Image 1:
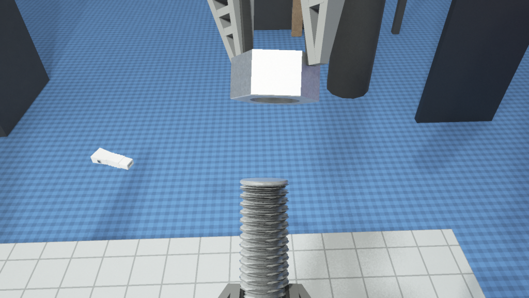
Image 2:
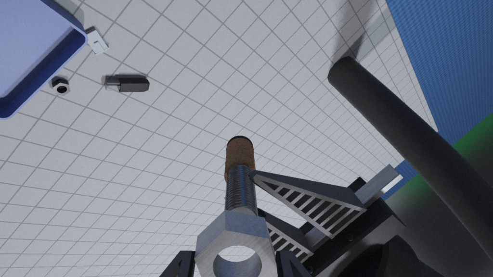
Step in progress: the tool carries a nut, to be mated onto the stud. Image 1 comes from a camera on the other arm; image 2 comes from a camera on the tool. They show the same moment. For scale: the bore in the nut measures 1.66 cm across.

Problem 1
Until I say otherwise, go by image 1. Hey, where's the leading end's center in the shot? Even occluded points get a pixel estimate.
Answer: [274, 100]
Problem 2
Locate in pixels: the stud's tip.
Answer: [264, 179]
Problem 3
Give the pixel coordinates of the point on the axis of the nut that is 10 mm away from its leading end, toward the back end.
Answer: [275, 70]
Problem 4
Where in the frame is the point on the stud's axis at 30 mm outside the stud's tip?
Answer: [264, 84]
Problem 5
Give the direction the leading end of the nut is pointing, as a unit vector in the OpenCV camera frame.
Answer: [-0.03, 1.00, 0.02]
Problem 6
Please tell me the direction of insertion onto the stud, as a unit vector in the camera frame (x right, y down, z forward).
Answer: [0.00, 1.00, 0.01]
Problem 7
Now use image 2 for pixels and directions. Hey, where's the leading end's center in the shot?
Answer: [236, 243]
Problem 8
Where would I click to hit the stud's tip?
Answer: [241, 221]
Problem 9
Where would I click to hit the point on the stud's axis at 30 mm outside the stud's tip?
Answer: [241, 265]
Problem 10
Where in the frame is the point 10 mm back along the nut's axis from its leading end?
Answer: [237, 259]
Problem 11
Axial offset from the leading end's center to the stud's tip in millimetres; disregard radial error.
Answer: 25.7 mm
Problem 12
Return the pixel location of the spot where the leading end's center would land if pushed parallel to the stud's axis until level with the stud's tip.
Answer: [236, 208]
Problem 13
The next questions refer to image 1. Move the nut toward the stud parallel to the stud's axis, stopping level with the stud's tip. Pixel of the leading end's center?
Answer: [274, 177]
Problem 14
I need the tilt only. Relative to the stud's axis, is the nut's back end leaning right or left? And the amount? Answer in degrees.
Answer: 2 degrees right
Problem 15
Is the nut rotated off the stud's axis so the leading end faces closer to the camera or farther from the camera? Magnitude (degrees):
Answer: 1 degree farther
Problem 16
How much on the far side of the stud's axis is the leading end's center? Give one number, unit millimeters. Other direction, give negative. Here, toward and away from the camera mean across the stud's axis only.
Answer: 6.1
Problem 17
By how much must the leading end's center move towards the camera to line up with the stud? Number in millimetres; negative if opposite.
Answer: 6.1
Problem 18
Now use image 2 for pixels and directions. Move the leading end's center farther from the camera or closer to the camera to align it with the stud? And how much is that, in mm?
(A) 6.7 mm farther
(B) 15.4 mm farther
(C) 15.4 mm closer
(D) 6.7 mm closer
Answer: A
